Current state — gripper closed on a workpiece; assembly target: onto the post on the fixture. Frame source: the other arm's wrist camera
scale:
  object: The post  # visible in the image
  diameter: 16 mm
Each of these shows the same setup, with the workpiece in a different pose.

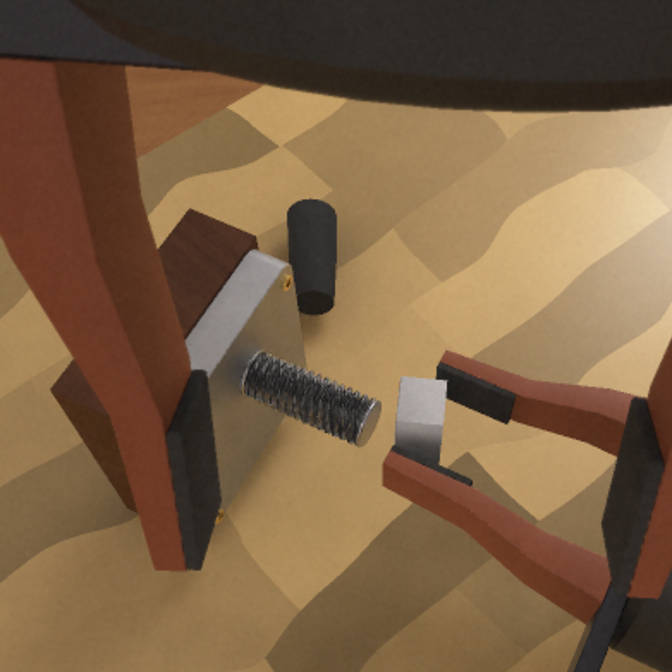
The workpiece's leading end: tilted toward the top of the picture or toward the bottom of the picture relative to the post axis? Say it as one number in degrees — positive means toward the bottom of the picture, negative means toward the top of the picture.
18
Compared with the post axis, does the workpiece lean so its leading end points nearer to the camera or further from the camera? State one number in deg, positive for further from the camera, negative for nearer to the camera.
-10
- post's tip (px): [370, 424]
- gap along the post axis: 6.4 mm

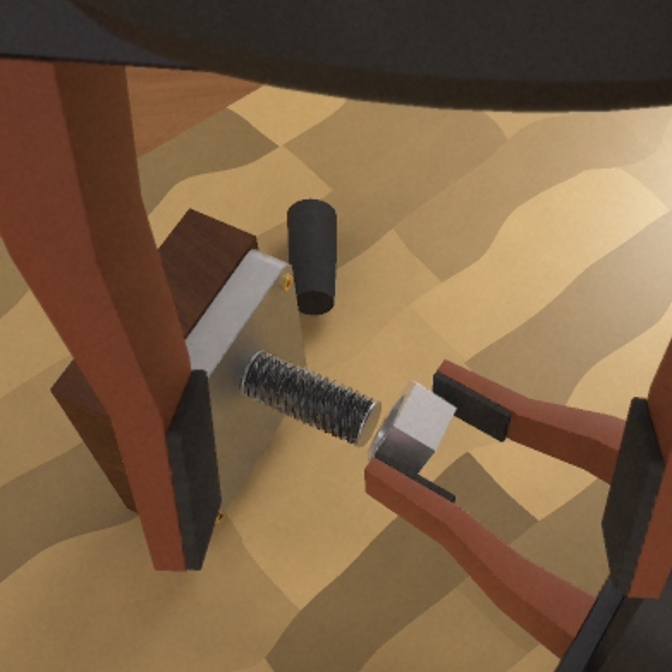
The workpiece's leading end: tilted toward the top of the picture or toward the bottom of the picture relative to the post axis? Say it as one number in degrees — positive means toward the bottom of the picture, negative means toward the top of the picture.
-7
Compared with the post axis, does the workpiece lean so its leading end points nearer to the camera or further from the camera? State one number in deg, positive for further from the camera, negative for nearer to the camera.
-19
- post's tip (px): [370, 424]
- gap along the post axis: 6.6 mm

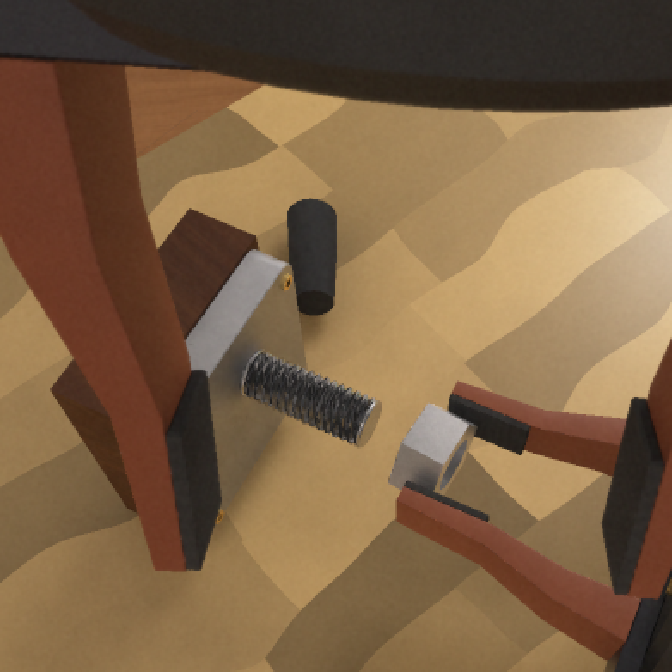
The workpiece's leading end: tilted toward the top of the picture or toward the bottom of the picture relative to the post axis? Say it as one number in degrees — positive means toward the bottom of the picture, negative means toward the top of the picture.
-4
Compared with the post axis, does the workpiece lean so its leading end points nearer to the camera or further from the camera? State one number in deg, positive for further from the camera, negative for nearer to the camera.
2
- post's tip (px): [370, 424]
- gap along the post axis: 14.5 mm

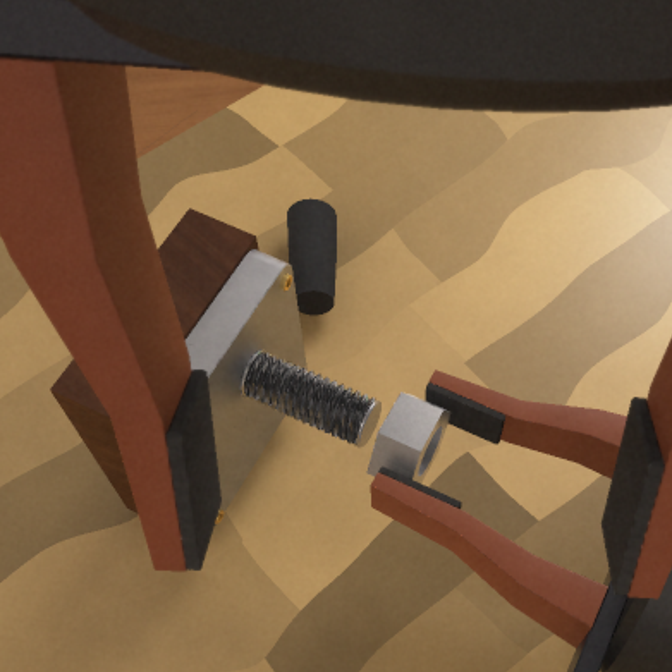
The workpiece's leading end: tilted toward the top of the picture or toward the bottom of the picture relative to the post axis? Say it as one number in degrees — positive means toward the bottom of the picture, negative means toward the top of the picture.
0
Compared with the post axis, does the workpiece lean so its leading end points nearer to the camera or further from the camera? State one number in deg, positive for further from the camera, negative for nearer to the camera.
0
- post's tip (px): [370, 424]
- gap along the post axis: 6.1 mm

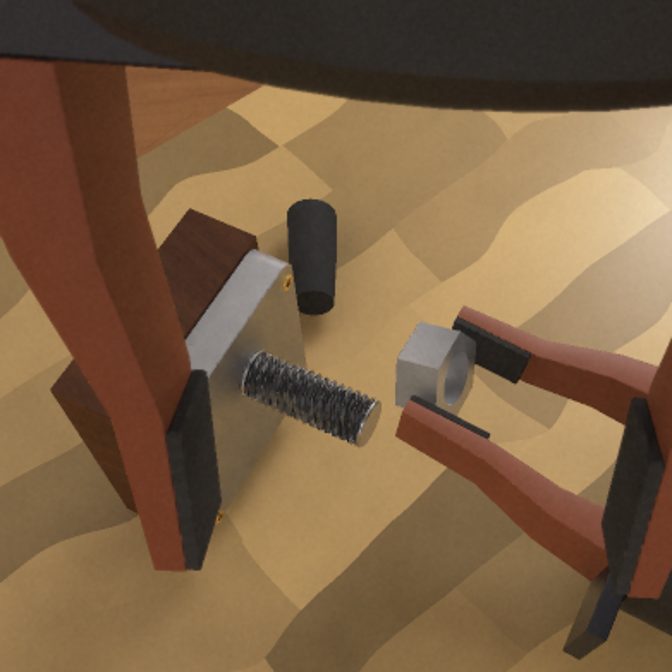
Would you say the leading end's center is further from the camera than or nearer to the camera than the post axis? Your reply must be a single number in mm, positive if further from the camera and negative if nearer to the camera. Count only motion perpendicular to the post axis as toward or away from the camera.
5.5
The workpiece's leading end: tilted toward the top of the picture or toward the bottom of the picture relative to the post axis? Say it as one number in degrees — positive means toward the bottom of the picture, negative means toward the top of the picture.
7
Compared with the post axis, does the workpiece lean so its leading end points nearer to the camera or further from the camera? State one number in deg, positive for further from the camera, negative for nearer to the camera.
13
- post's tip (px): [370, 424]
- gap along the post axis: 4.6 mm

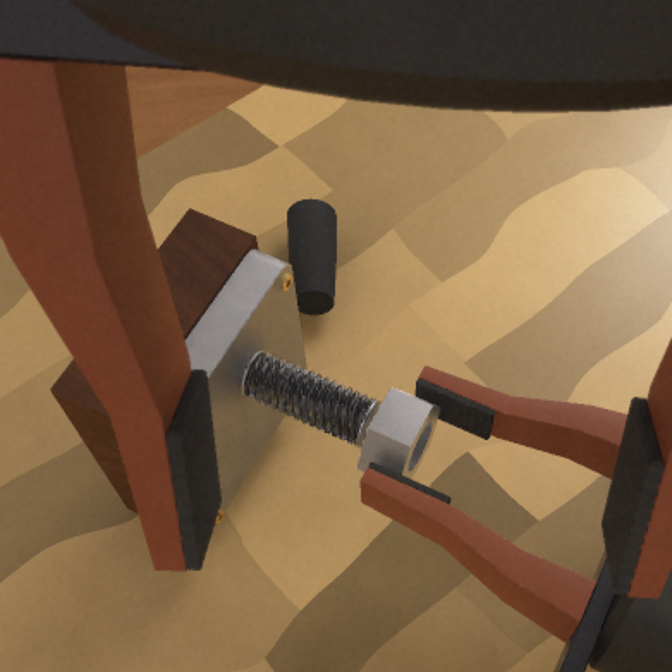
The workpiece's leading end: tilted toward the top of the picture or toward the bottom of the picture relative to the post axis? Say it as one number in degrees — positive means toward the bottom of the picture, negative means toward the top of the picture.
0
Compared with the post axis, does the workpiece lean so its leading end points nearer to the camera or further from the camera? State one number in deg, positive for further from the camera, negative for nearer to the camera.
0
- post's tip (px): [370, 424]
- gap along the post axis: 2.7 mm

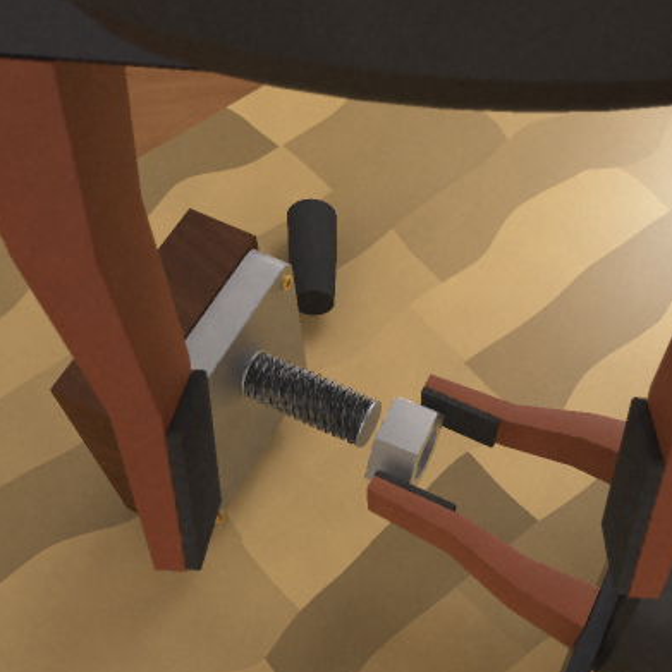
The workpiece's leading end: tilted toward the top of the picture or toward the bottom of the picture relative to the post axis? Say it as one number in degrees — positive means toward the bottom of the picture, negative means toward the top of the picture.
2
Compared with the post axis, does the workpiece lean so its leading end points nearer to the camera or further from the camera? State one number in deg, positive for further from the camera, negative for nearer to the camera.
-1
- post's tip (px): [370, 424]
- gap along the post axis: 4.5 mm

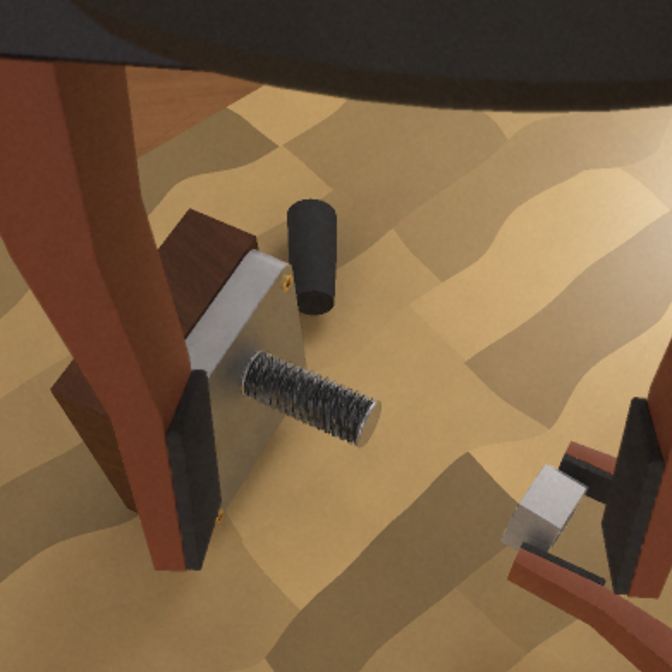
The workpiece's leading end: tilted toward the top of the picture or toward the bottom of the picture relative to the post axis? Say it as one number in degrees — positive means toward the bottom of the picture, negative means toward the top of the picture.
-7
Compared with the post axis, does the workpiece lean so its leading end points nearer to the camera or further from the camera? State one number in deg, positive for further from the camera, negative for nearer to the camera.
3
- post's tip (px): [370, 424]
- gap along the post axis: 51.0 mm
